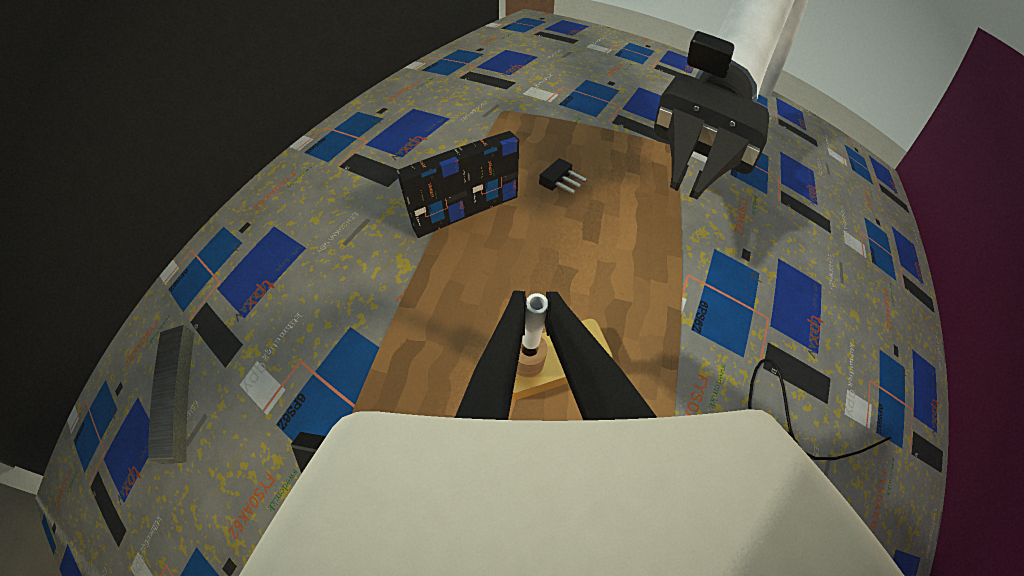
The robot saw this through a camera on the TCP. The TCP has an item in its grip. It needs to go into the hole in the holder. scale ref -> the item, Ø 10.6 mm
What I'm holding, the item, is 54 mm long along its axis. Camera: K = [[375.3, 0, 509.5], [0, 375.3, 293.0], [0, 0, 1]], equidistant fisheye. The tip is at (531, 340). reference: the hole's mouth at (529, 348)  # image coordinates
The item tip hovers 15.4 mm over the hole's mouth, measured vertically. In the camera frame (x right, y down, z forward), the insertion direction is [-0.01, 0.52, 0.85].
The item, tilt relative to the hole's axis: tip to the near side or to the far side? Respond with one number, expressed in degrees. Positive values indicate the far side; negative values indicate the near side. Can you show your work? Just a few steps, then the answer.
If it were straight, the item would be seen about 24° from end-on
It's seen about 19° from end-on
Its top leans 24 - 19 = 5° to the near side, so its tip points to the far side
Final answer: 5
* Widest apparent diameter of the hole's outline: 17 px
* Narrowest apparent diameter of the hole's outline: 16 px
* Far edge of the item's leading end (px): (532, 332)
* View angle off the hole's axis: 23°
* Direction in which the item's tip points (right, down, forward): [0.00, 0.44, 0.90]
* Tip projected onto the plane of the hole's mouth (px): (529, 350)
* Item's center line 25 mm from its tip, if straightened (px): (533, 321)
